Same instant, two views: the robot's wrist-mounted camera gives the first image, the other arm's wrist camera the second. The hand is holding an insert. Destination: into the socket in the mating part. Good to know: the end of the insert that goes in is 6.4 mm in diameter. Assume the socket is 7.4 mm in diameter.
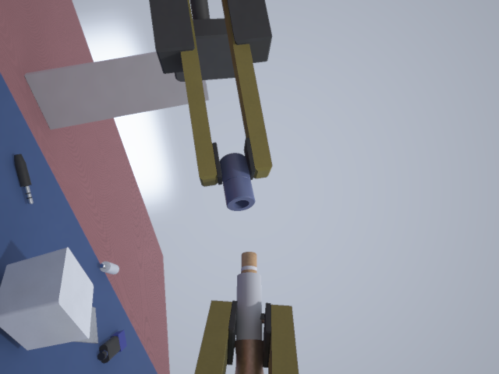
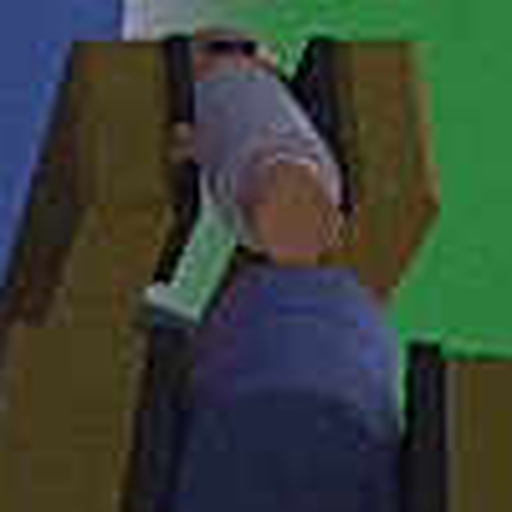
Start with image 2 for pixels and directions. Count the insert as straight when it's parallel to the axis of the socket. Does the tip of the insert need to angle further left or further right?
Further left
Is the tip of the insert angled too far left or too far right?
Too far right
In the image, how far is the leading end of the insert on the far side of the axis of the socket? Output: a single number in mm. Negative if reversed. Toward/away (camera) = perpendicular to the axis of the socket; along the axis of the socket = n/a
-2.6
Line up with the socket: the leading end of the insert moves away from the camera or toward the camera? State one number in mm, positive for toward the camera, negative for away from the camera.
-2.6
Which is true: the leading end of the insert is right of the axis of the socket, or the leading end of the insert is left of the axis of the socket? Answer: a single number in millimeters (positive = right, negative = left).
-0.5
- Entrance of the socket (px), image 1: (241, 204)
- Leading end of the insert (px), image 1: (249, 254)
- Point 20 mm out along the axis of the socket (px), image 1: (249, 246)
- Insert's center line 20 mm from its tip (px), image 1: (249, 303)
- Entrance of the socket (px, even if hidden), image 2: (295, 358)
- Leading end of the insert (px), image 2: (297, 223)
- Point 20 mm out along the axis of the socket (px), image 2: (301, 268)
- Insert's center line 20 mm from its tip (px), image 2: (259, 157)
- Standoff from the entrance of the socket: 22.5 mm
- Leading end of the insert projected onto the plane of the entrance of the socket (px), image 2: (290, 317)
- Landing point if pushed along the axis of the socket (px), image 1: (240, 207)
